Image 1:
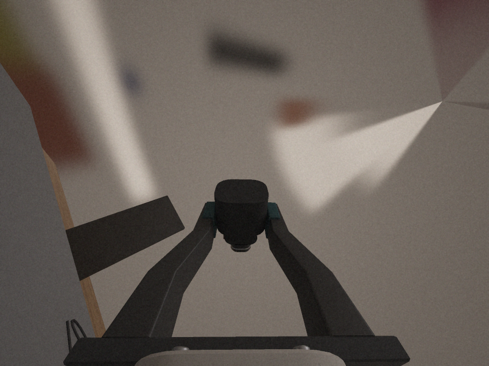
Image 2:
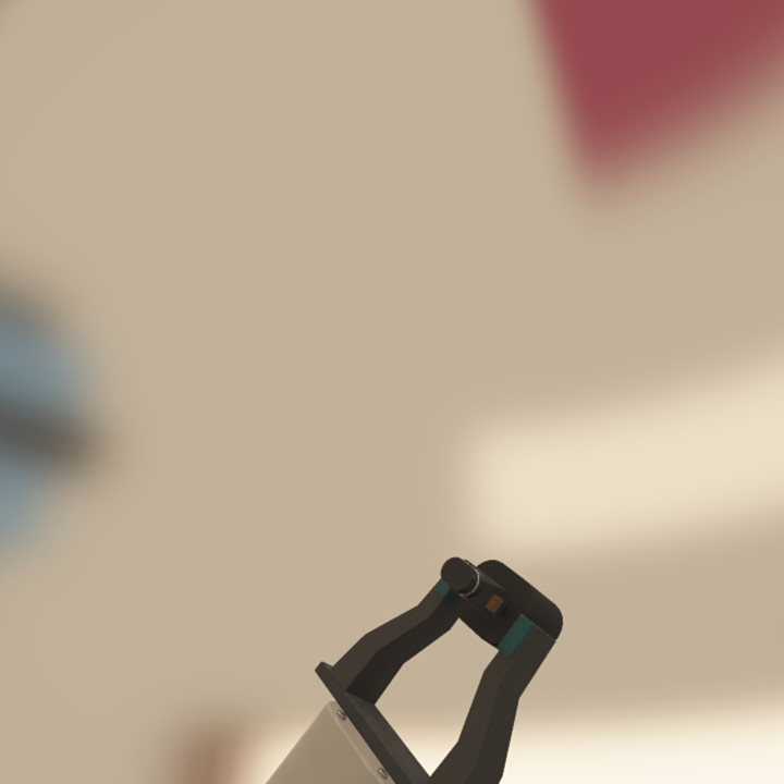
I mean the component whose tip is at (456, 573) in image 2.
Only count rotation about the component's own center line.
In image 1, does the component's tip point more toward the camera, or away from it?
away
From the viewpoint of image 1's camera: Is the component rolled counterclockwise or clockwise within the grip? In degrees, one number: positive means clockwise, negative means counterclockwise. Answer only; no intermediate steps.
1
